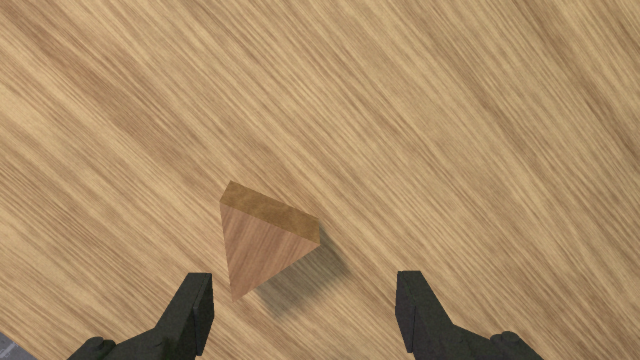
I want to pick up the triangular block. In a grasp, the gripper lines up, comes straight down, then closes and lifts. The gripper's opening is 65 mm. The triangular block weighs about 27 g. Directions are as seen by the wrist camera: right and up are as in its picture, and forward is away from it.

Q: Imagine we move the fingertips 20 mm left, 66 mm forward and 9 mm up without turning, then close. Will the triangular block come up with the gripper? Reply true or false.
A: true

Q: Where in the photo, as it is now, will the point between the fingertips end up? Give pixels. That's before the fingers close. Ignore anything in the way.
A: (268, 243)

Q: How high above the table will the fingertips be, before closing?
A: 32 mm
